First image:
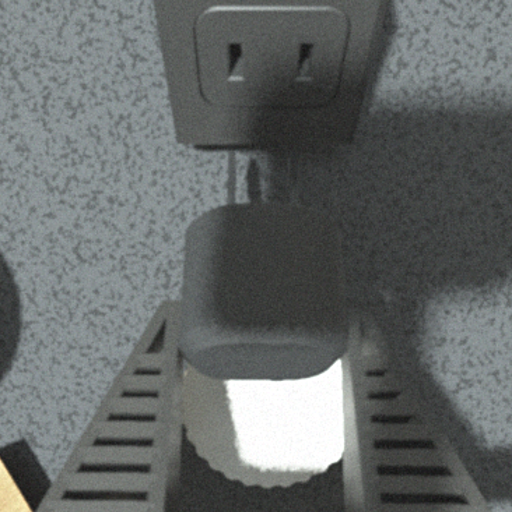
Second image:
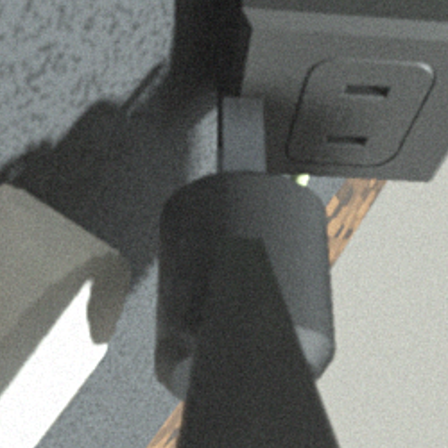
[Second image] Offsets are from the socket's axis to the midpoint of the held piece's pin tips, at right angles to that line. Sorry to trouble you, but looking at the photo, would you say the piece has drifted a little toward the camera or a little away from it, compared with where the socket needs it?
toward
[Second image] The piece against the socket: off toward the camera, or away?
toward the camera
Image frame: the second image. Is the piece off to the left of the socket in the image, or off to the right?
It's off to the left.
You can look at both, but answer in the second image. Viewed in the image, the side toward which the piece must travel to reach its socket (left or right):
Right
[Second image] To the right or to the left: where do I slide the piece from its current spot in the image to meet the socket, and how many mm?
To the right, 20 mm
